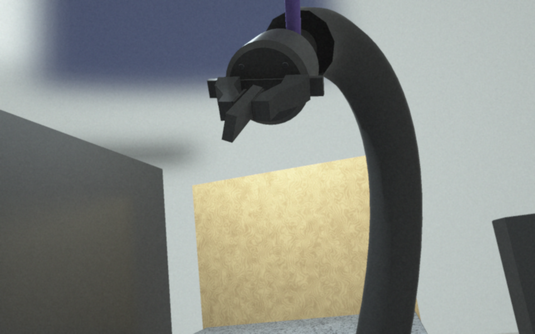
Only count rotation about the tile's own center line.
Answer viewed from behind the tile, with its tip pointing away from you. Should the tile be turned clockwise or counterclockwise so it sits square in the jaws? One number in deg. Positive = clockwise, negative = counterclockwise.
18
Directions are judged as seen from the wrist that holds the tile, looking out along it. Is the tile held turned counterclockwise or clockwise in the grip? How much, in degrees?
Counterclockwise, 18°
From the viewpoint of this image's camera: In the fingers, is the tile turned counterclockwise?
No
